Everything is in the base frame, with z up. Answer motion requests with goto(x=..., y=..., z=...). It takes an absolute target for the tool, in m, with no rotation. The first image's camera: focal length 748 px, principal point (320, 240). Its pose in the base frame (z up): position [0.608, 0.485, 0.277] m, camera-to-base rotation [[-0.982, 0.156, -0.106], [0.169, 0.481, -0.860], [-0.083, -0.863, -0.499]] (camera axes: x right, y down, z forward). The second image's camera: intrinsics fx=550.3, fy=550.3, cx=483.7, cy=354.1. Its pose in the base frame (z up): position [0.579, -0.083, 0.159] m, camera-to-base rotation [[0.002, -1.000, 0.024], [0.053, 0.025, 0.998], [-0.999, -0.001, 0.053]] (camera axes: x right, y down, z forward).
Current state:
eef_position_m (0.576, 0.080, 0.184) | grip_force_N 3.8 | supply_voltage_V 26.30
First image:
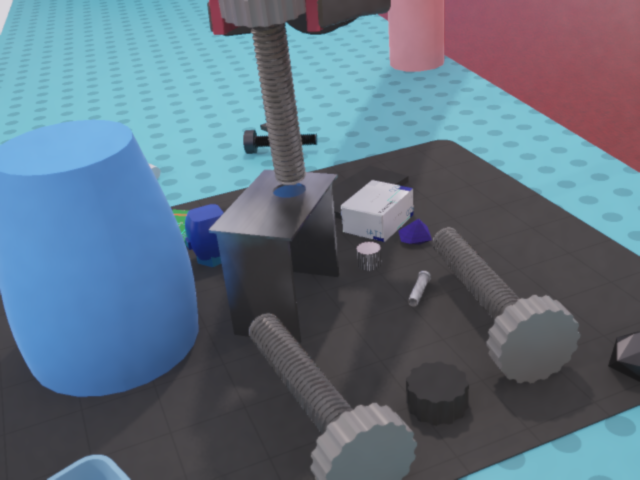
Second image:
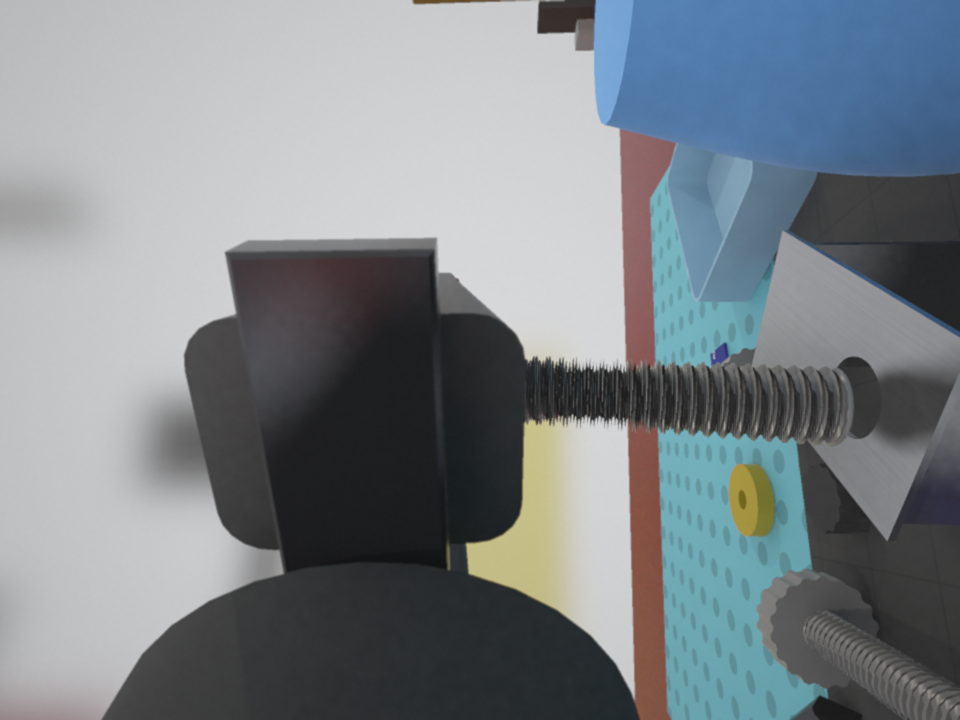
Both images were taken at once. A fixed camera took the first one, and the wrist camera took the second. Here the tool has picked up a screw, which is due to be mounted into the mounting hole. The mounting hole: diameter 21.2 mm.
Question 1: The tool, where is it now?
(0.576, 0.080, 0.184)

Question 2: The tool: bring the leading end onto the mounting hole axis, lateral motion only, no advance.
goto(x=0.578, y=0.085, z=0.184)
